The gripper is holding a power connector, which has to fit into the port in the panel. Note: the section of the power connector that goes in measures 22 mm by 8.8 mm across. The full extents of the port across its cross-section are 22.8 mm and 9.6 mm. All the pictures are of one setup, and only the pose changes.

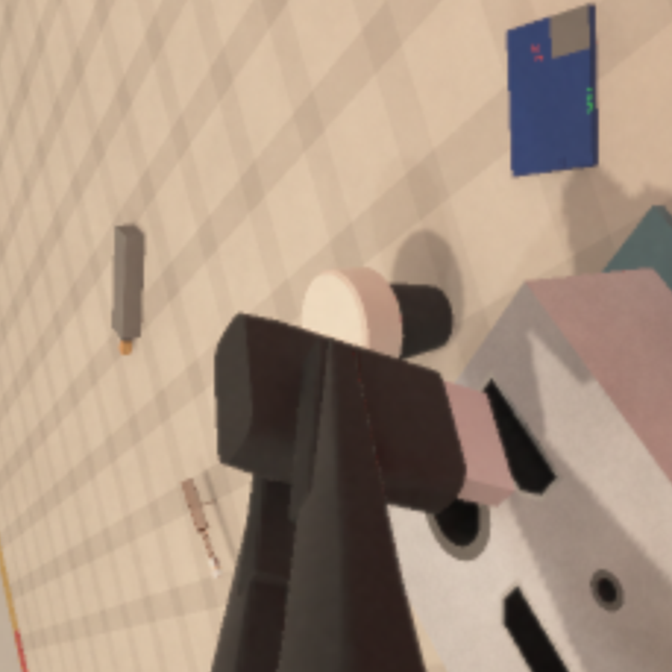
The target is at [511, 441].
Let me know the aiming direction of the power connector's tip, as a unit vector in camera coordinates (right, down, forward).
[0.83, 0.24, 0.50]
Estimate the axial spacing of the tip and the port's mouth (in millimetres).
5 mm

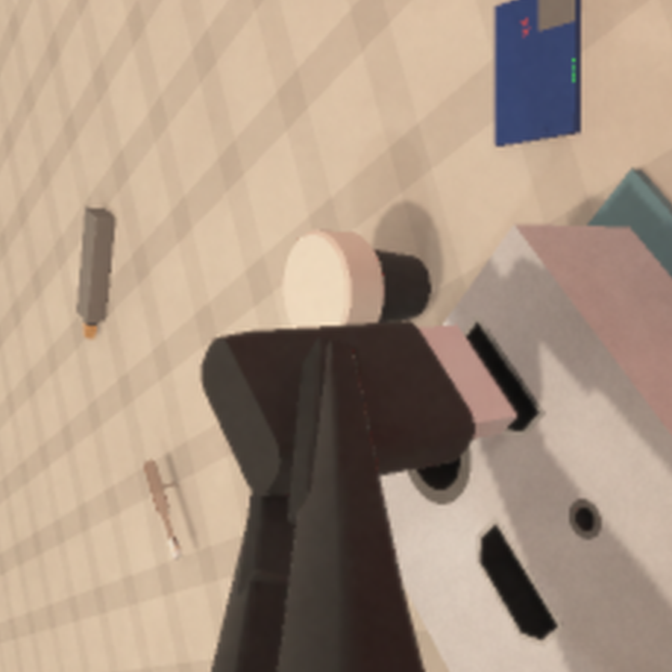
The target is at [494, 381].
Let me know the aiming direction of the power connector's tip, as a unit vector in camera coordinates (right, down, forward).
[0.78, -0.10, 0.62]
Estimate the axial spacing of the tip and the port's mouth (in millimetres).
5 mm

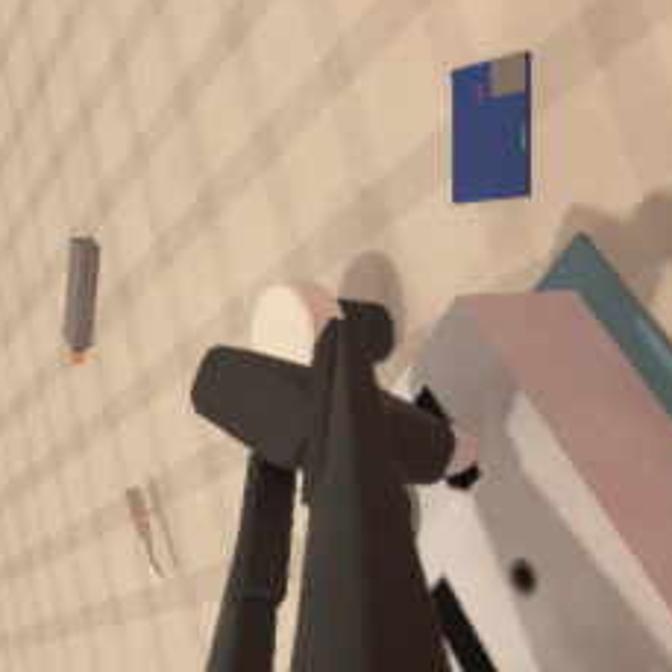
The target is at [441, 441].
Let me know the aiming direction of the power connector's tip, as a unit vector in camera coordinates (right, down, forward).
[0.59, 0.15, 0.79]
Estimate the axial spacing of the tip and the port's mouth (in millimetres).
4 mm

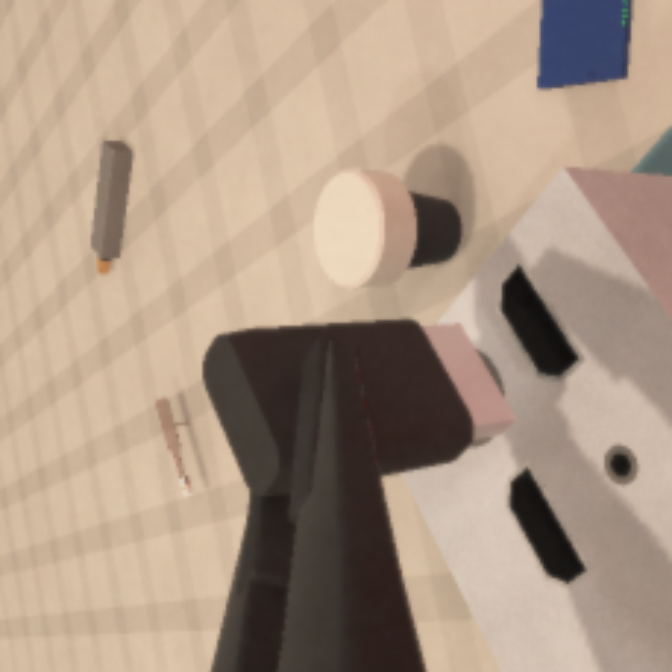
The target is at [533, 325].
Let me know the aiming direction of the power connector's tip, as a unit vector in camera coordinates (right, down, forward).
[0.78, -0.10, 0.62]
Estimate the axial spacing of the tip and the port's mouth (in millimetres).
12 mm

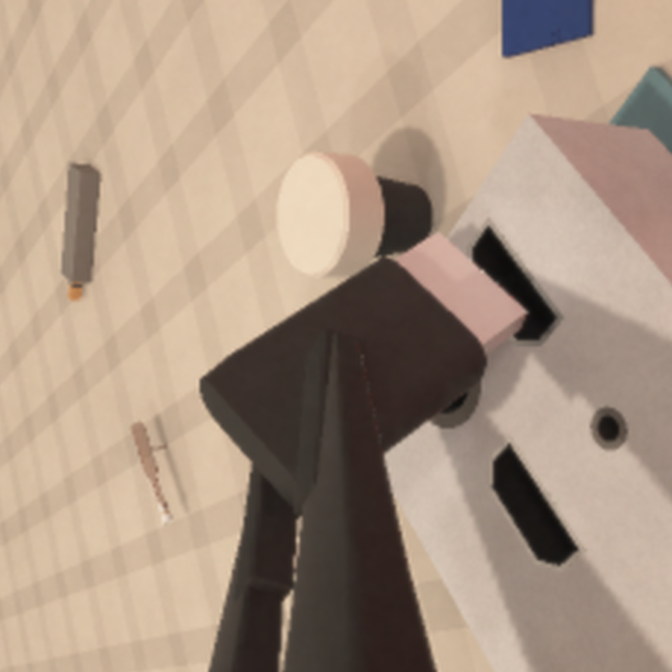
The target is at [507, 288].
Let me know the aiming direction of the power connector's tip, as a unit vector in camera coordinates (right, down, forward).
[0.74, -0.54, 0.40]
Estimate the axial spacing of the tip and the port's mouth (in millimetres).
4 mm

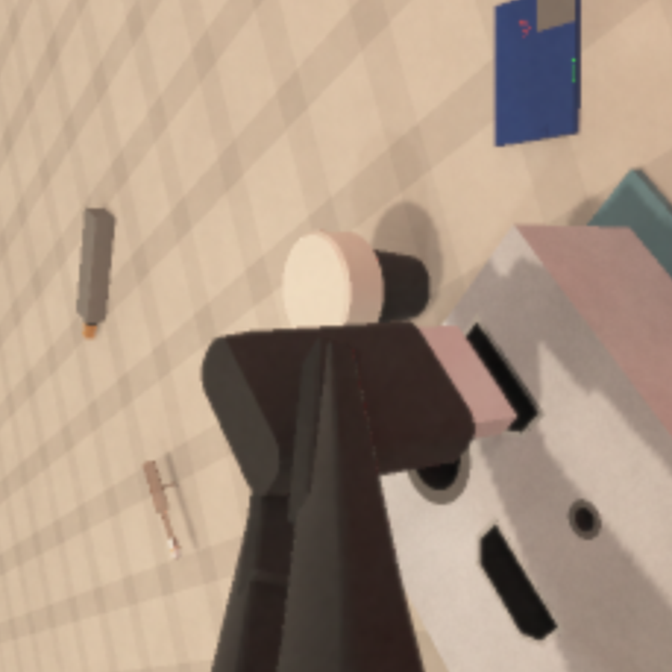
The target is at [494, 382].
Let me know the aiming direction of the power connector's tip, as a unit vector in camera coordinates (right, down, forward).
[0.78, -0.10, 0.62]
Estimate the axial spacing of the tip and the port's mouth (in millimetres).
5 mm

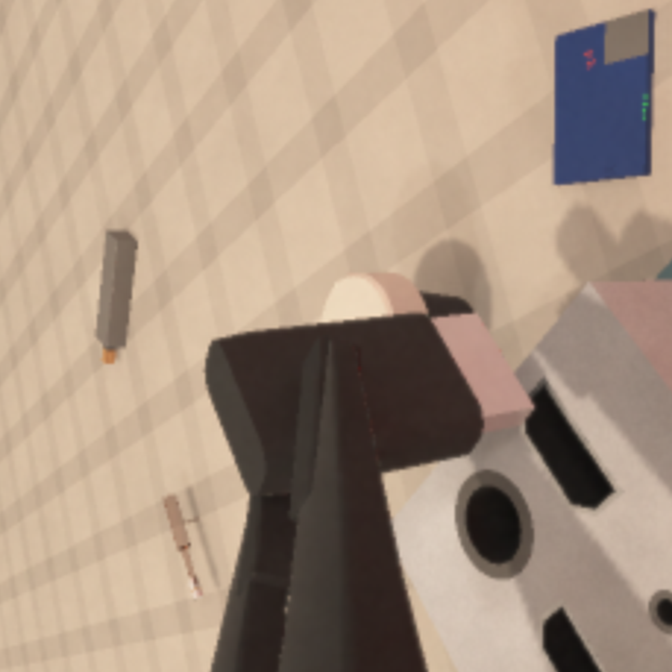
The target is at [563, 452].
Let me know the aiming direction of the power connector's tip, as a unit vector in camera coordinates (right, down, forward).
[0.86, -0.14, 0.49]
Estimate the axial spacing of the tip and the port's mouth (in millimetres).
3 mm

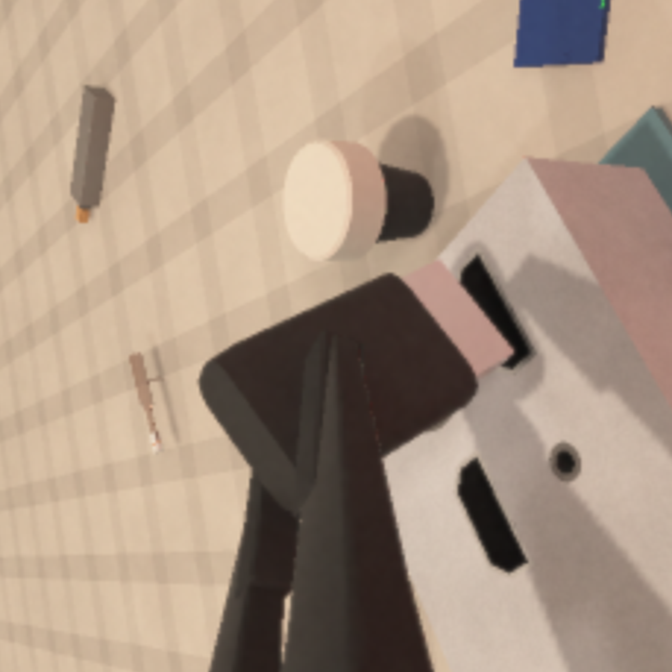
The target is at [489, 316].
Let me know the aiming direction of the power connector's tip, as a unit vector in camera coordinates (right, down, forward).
[0.71, -0.40, 0.58]
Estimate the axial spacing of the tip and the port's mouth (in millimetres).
6 mm
